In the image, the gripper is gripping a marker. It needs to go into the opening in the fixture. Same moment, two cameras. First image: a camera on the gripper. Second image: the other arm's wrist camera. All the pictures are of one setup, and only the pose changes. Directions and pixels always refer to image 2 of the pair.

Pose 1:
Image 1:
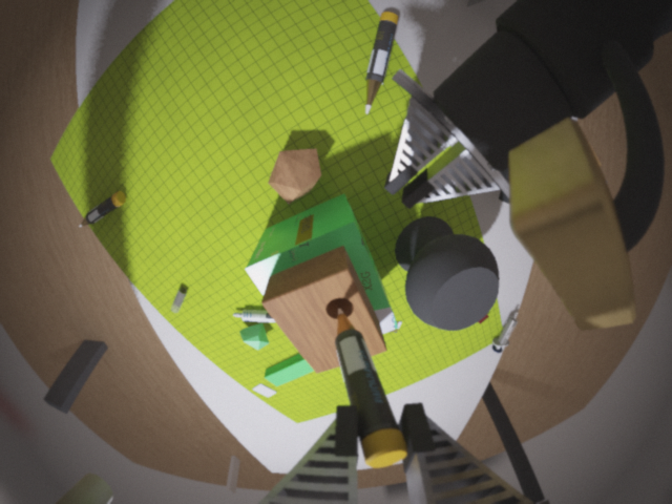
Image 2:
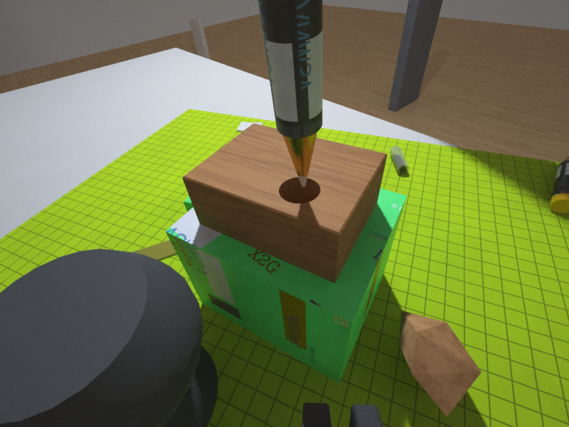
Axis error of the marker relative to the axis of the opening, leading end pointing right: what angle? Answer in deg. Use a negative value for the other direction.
2.1

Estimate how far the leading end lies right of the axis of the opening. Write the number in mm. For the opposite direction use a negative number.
1.8

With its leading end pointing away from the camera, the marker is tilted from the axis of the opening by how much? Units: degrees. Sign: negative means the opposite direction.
7.5

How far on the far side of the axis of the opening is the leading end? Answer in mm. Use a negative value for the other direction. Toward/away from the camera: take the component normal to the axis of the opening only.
-1.7
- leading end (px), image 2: [303, 185]
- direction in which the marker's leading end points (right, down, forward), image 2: [0.10, 0.62, 0.78]

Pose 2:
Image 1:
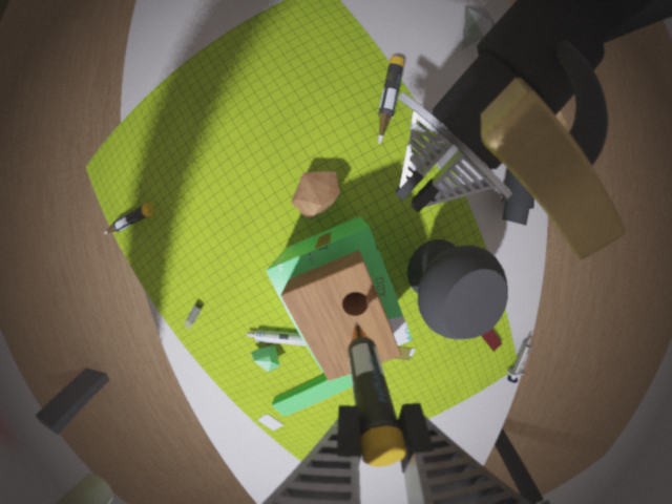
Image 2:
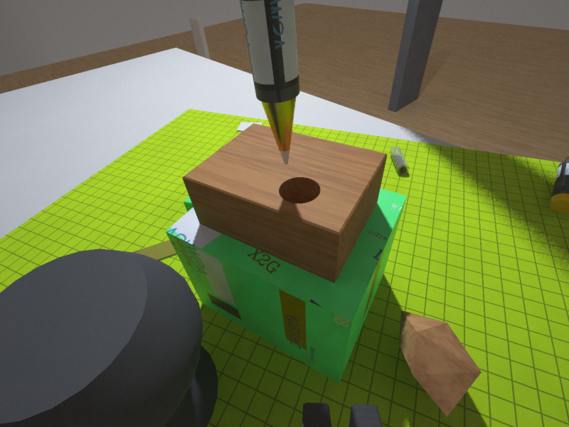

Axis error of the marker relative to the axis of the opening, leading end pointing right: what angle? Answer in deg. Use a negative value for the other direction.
2.3

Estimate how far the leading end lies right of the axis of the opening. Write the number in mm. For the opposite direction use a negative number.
-5.2

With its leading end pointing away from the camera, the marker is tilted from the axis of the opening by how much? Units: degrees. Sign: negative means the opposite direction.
0.4

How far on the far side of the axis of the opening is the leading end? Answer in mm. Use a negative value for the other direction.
7.0
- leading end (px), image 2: [286, 163]
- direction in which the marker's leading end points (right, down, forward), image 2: [0.10, 0.71, 0.69]

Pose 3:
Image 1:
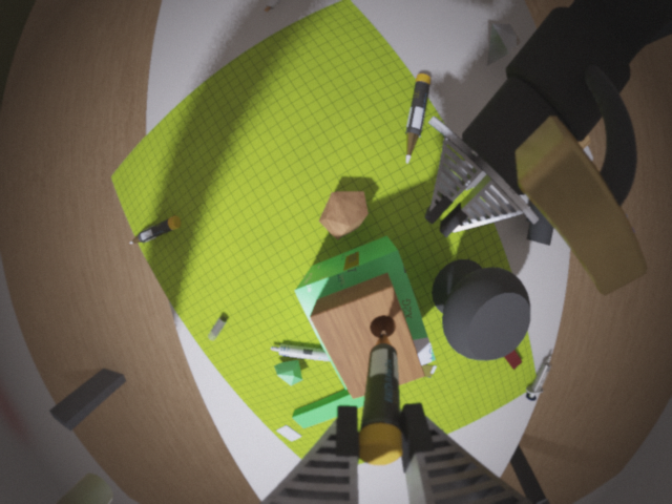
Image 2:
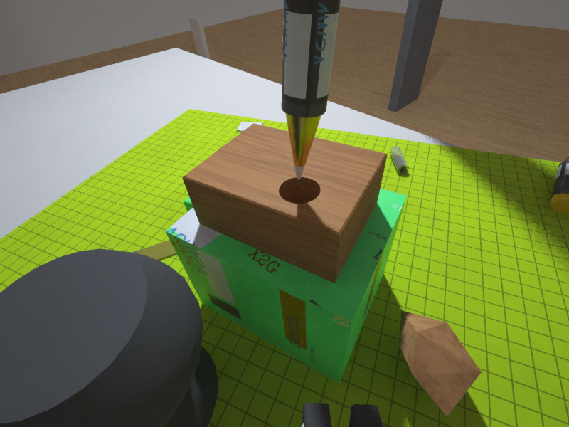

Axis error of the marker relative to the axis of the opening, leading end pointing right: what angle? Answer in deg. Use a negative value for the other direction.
-5.2

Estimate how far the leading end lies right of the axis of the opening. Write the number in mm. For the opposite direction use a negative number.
-0.2

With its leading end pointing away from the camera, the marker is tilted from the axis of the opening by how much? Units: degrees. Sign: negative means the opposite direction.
-1.5

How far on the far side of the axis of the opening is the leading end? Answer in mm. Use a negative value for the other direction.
0.3
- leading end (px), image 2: [298, 178]
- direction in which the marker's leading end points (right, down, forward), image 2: [-0.03, 0.74, 0.67]

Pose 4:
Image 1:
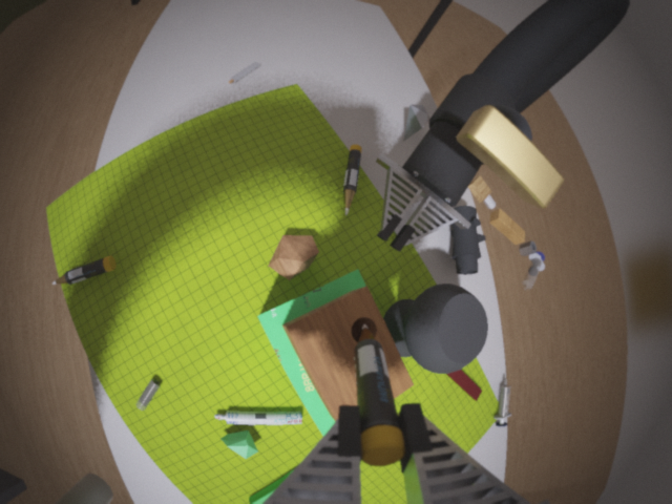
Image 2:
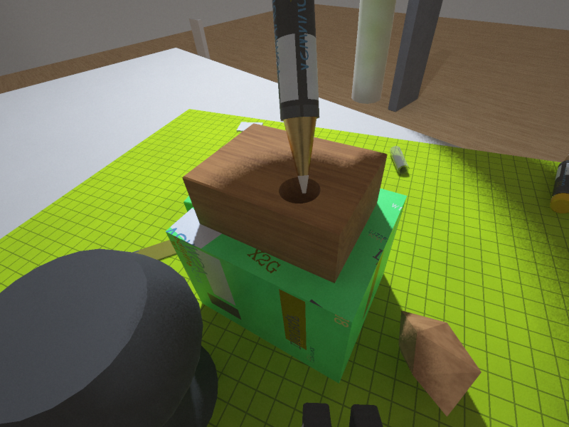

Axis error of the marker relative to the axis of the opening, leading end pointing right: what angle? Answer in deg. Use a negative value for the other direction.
1.8

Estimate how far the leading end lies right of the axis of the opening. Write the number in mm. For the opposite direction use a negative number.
2.0

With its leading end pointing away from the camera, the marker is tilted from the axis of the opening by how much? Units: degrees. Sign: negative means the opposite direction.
-32.1

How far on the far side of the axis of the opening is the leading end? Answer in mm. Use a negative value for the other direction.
-3.0
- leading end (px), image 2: [304, 192]
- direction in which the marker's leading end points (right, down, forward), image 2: [0.07, 0.98, 0.20]

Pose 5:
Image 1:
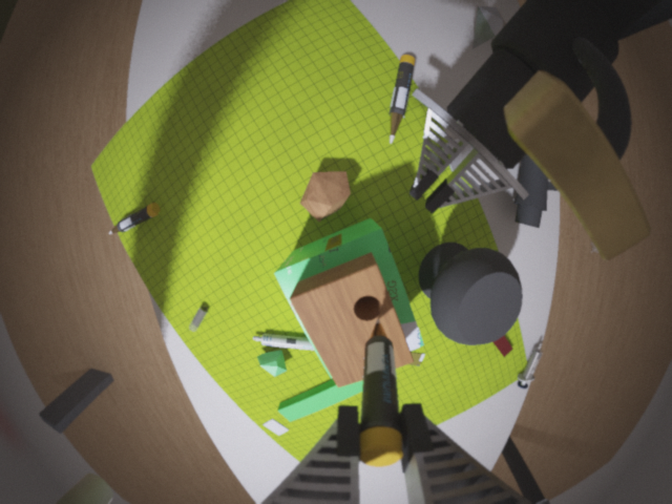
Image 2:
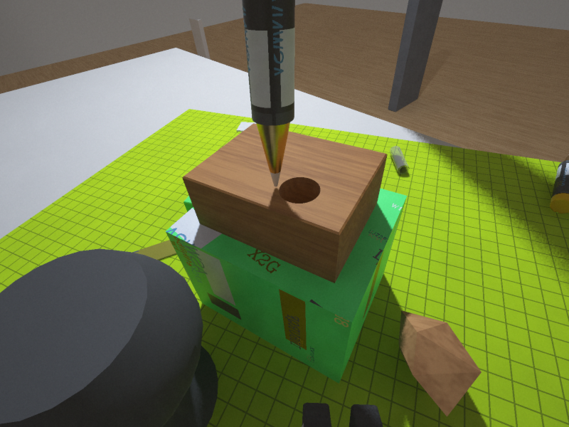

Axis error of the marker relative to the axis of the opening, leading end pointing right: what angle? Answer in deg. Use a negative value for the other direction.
-2.9

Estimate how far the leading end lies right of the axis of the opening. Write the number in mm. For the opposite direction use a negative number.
-10.2

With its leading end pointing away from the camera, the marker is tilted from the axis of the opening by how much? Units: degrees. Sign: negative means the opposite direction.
-5.5

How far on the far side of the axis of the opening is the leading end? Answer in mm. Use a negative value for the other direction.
2.4
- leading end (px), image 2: [275, 185]
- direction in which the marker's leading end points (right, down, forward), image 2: [0.01, 0.79, 0.62]

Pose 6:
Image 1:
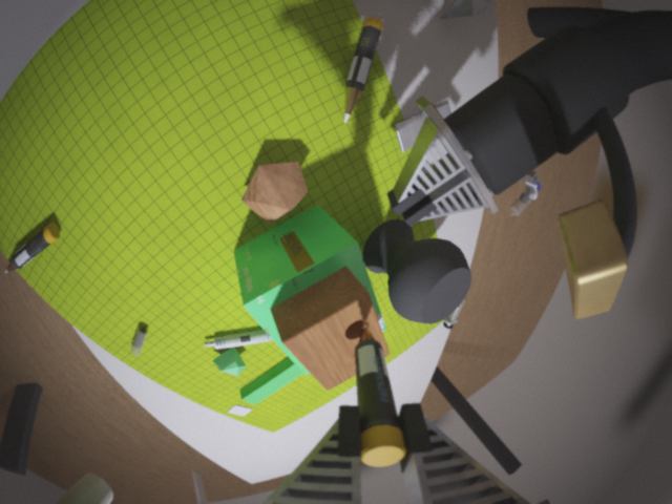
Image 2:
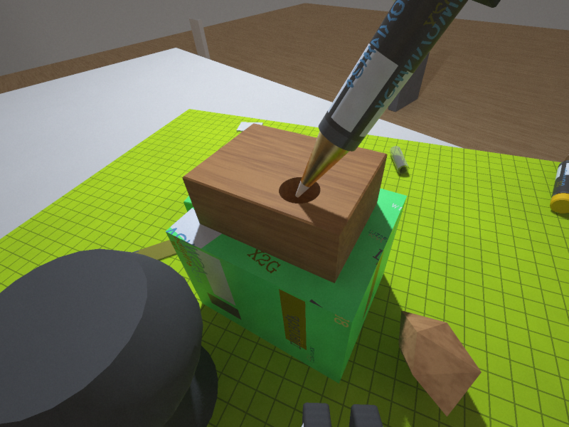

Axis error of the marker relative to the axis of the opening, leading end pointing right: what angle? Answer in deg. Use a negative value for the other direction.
-30.3

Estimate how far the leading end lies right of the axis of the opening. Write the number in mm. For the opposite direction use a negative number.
-1.1

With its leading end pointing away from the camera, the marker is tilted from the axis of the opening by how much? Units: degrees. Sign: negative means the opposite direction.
-1.9

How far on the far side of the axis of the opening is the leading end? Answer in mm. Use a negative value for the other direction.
-5.6
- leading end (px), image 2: [297, 196]
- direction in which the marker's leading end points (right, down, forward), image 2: [-0.45, 0.66, 0.60]
